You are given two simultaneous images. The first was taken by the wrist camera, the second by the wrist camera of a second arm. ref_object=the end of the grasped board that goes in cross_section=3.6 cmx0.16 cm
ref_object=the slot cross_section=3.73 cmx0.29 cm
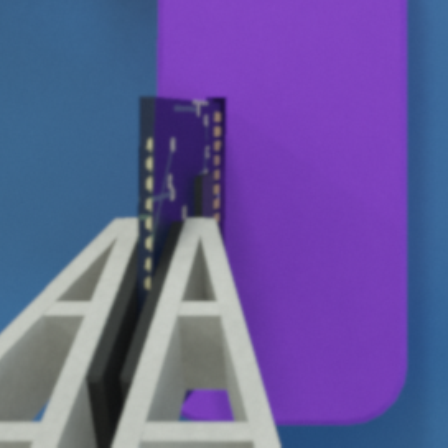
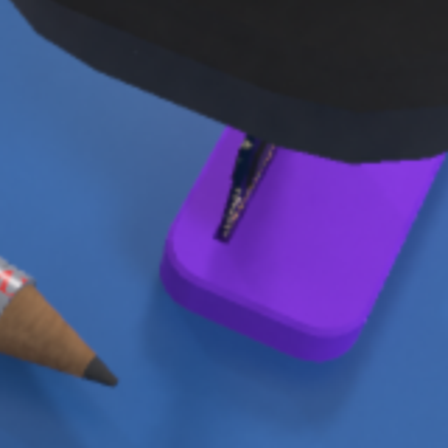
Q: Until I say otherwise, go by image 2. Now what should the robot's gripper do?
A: It's lined up and straight, so push it straight in.
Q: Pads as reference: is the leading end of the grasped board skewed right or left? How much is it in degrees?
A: Hard to tell from this view: probably between 15 deg left and 18 deg right. I'd look again from closer, or from another side.
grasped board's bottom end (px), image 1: [213, 231]
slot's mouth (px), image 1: [215, 228]
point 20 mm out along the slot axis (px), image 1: [187, 243]
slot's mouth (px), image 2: [263, 160]
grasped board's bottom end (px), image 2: [264, 156]
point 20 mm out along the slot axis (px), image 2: [285, 86]
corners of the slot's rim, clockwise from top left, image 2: [296, 81], [311, 87], [227, 245], [211, 238]
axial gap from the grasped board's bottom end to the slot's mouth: 2 mm
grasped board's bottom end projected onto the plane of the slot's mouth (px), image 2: [262, 162]
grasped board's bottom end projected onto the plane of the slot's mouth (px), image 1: [215, 230]
